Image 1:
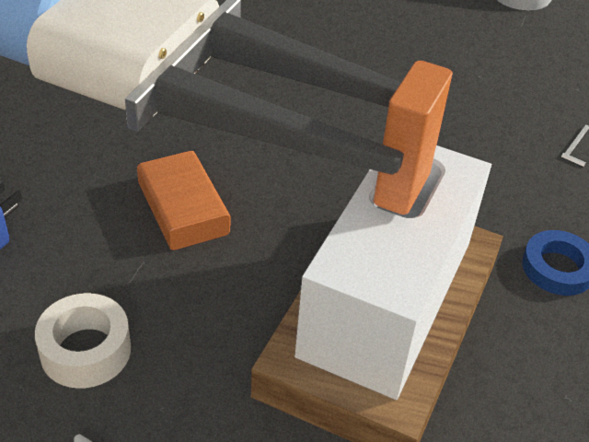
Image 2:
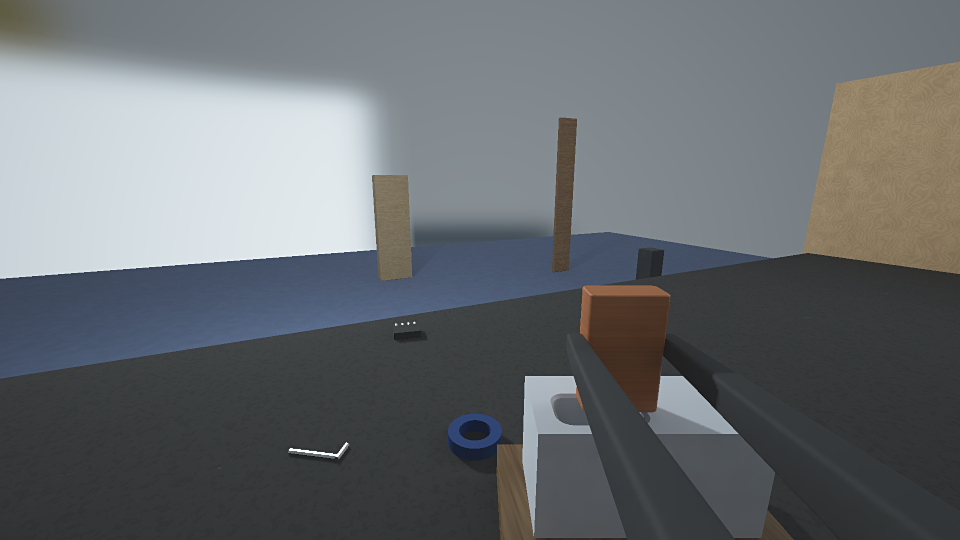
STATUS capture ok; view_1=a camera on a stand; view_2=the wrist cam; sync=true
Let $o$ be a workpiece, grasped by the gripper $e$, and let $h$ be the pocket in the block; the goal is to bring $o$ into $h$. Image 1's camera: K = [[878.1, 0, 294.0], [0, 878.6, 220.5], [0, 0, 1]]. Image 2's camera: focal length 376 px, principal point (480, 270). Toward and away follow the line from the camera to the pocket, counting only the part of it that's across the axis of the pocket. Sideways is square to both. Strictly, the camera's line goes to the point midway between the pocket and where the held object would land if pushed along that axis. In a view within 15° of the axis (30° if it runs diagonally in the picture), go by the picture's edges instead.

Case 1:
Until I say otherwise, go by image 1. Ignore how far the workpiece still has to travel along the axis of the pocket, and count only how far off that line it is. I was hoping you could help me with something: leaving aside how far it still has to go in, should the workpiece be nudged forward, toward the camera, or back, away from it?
back
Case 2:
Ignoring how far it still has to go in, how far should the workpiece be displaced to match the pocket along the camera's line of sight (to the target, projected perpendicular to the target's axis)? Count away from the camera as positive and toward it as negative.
+7 mm
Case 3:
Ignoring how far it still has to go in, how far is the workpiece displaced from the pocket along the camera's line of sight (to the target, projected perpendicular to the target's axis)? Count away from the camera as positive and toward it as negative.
-7 mm
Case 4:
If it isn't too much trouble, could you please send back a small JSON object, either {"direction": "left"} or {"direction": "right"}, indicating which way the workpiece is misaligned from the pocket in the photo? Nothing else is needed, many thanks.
{"direction": "left"}
